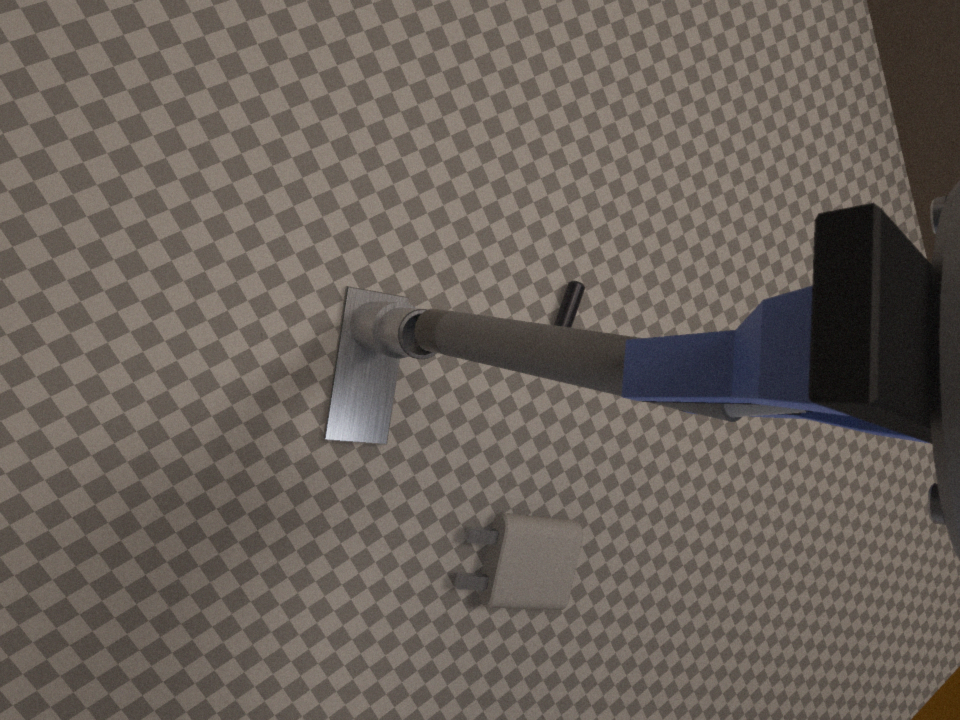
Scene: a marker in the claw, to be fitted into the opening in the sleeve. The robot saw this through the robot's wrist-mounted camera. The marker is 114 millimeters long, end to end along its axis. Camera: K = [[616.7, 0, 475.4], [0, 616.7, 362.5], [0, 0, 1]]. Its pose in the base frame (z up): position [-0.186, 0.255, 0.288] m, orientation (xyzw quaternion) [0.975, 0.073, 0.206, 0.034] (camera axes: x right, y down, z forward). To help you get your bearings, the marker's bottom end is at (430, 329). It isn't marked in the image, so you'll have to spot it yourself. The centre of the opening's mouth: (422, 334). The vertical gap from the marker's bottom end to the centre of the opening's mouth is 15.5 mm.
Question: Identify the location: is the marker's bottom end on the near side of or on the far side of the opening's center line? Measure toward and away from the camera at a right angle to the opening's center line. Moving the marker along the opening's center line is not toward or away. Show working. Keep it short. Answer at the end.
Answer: Leading end at (430, 329), opening at (422, 334)
Gap along the axis ≈ 15.5 mm
Pushed straight in, it lands at (414, 327)
Its miss has a component of 8.8 px to the near side
Scale that way ≈ 2.92 px/mm
Offset = 8.8 / 2.92 = 3.0 mm
So: near side

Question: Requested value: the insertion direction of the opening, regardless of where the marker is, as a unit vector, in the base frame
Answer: [0.00, 0.00, -1.00]

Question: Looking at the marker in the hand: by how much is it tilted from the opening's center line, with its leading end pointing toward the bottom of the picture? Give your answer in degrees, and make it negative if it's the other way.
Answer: -1

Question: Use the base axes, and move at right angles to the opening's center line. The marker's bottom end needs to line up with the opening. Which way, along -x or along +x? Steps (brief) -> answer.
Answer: Move toward the bottom of the picture ≈ 1.9 mm, along [0.00, -1.00, 0.00]
Move to the far side ≈ 3.0 mm, along [1.00, 0.00, 0.00]
x: 1.9 × 0.0 + 3.0 × 1.0 = 3.0 mm
So: +x

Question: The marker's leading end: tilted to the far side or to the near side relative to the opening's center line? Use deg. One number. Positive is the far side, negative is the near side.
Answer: -17

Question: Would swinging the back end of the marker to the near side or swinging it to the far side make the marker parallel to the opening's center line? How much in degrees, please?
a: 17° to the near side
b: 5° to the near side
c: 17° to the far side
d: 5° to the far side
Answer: a

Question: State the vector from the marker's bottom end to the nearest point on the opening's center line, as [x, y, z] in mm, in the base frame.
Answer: [3.0, -1.9, 0.0]

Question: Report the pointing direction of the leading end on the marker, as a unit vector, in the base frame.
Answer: [-0.29, 0.02, -0.96]

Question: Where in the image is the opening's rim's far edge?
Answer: (442, 337)

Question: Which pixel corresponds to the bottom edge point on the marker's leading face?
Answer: (427, 347)

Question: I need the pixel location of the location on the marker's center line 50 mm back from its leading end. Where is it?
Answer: (551, 352)

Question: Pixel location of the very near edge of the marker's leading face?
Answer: (415, 327)

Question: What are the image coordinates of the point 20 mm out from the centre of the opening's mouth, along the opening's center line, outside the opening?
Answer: (443, 338)

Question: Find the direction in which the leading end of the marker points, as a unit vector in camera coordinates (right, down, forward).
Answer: [-0.64, -0.15, 0.75]

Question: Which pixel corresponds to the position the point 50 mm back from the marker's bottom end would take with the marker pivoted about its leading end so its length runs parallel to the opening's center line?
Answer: (502, 340)

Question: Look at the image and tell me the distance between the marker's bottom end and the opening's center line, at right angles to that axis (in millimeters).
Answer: 3.6 mm
